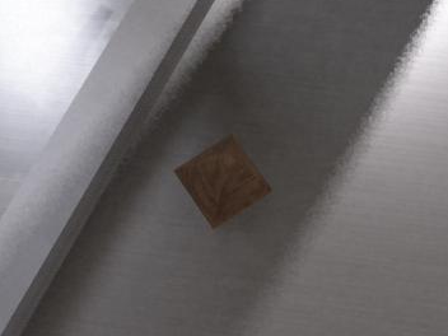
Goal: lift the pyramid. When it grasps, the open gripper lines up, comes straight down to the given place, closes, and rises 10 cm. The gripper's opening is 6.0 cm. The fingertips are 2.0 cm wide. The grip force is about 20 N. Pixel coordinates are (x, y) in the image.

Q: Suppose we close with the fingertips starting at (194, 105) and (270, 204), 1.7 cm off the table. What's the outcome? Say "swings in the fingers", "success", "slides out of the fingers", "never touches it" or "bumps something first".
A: success
